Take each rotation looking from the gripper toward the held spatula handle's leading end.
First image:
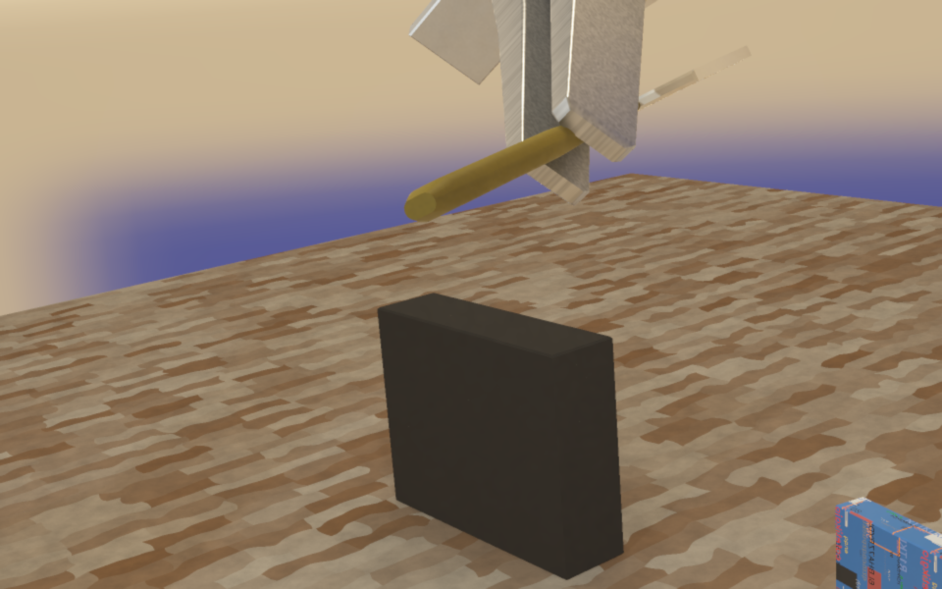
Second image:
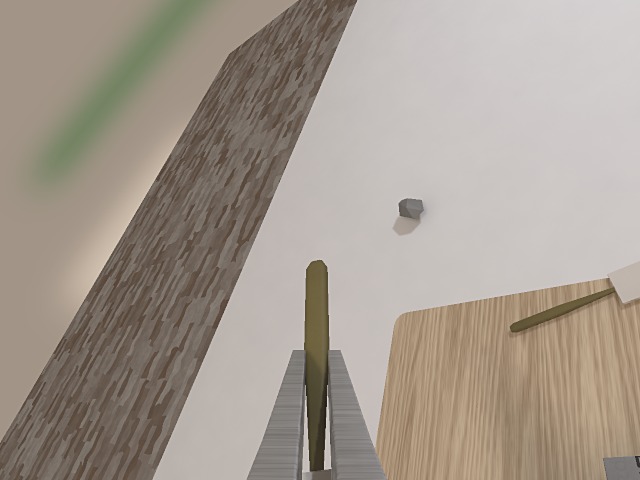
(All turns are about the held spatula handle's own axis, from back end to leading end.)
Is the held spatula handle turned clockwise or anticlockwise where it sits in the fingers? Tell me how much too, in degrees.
anticlockwise, 18 degrees
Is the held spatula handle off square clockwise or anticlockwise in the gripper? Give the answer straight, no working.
anticlockwise
